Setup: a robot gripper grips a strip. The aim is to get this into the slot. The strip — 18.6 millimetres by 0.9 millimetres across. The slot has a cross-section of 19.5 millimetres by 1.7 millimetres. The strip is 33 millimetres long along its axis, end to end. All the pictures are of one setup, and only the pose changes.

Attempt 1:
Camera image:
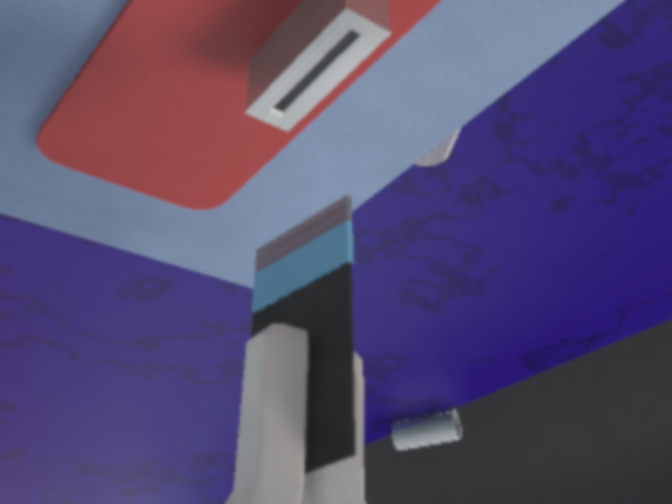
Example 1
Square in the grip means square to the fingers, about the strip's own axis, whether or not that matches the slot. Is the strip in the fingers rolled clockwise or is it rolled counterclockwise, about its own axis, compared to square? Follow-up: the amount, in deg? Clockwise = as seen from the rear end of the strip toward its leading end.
8° clockwise
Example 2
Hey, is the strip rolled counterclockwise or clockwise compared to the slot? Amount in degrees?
8° clockwise
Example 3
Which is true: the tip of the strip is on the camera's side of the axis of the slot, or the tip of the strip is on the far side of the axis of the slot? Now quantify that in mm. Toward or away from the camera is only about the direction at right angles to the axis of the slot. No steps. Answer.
12 mm to the far side
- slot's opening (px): [314, 74]
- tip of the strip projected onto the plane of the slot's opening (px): [304, 129]

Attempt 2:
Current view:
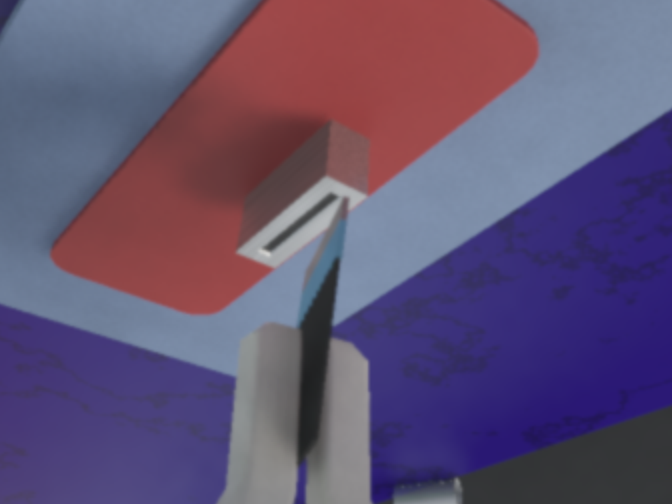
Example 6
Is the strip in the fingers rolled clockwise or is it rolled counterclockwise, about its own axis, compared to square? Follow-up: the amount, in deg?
18° counterclockwise
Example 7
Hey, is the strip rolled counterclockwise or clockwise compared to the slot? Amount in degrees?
19° counterclockwise
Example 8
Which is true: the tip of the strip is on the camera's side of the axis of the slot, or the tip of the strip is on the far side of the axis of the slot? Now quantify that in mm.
7 mm to the camera's side
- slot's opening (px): [298, 225]
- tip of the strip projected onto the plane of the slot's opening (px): [329, 198]

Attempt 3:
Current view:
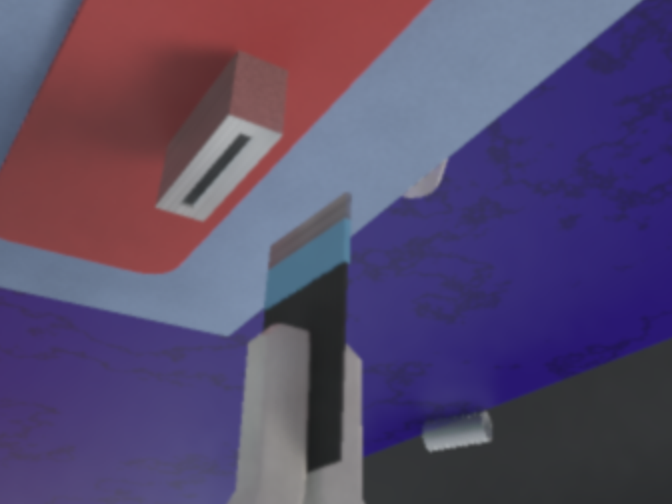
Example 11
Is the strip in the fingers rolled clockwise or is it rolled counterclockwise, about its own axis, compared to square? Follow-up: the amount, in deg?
0°
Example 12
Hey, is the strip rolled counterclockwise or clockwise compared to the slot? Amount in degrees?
5° clockwise
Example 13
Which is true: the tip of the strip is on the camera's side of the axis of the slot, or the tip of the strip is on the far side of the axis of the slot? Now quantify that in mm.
2 mm to the far side
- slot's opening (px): [215, 173]
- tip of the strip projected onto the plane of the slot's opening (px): [310, 187]
